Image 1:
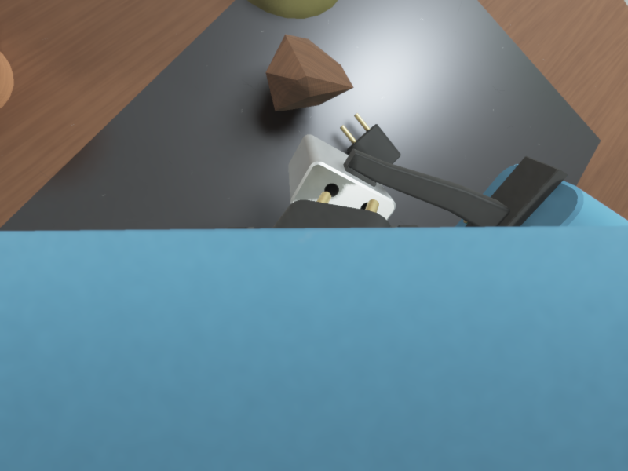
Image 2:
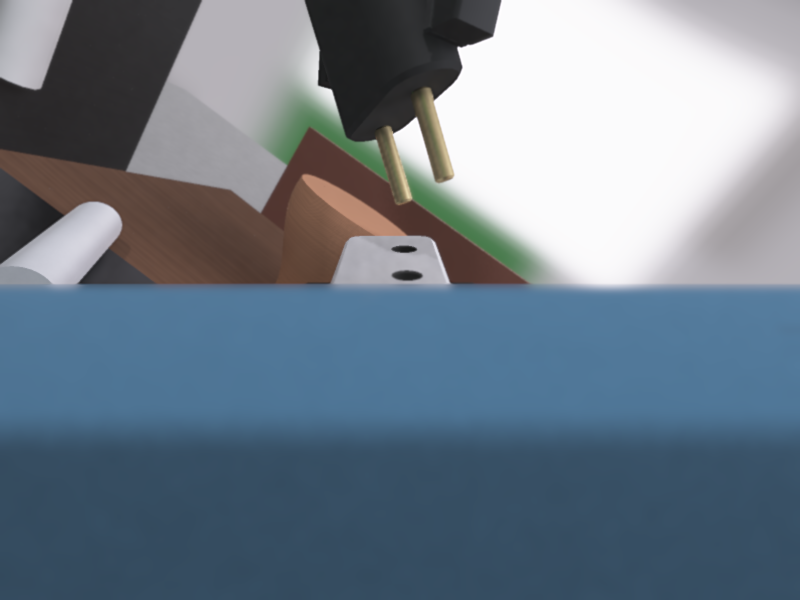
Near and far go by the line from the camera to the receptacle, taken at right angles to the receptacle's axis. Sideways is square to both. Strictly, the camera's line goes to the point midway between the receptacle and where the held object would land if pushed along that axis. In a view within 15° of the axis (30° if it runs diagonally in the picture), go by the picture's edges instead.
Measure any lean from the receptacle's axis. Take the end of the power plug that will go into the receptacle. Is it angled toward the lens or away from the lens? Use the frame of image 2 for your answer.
Toward the lens
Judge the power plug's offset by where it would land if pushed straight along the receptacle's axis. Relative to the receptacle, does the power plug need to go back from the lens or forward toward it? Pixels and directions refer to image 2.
Forward toward the lens, 6 mm.
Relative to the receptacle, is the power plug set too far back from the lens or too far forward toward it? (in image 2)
Too far back from the lens, 6 mm.
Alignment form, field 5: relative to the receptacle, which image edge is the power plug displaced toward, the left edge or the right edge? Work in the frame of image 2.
Right edge
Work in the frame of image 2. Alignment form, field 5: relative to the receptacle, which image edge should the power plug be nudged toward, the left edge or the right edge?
Left edge
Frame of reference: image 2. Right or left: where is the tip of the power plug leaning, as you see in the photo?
right
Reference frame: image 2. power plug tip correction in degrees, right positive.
-18
